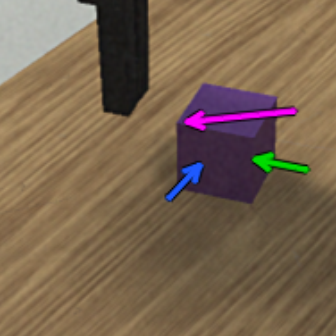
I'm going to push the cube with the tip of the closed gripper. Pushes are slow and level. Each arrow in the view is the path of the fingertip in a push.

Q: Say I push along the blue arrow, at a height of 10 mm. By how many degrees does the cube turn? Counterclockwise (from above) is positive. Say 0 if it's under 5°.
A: -14
